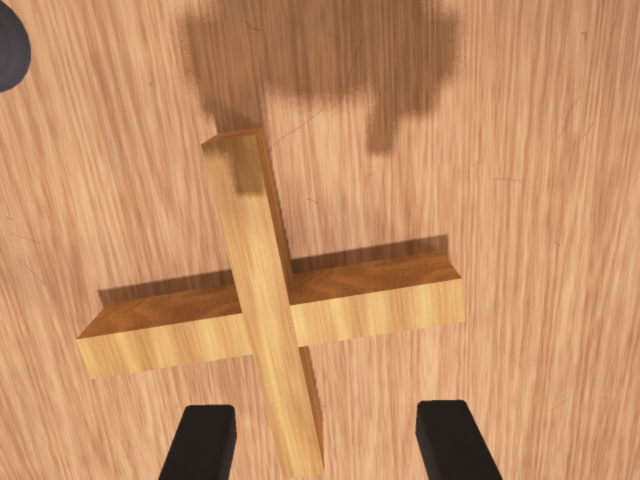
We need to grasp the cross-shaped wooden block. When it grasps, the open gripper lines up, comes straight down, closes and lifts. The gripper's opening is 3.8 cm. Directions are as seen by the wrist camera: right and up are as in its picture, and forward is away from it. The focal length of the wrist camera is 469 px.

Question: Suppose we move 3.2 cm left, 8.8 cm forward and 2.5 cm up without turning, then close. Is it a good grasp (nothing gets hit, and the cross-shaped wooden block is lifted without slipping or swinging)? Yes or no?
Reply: No

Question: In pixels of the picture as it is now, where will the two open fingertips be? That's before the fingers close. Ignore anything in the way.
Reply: (197, 271) and (291, 269)

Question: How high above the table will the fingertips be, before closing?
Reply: 4.2 cm
